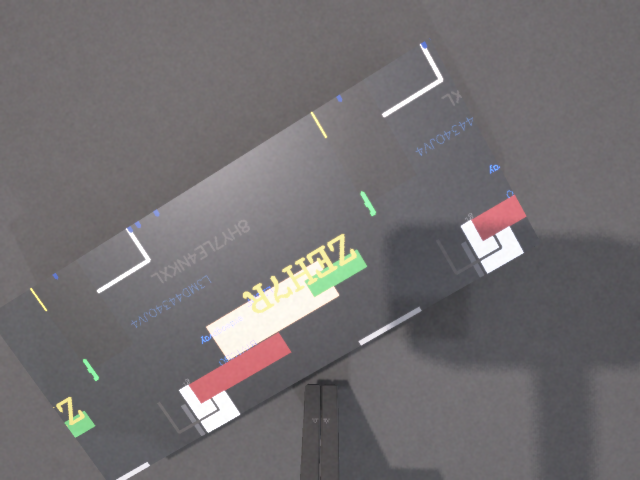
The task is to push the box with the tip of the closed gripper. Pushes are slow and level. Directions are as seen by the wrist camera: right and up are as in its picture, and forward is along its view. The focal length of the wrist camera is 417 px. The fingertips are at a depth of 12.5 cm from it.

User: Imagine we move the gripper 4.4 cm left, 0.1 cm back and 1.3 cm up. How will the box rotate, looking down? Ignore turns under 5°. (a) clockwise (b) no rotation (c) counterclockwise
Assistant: a

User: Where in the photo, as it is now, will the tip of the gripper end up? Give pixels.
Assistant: (174, 355)

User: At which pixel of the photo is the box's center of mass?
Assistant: (264, 271)
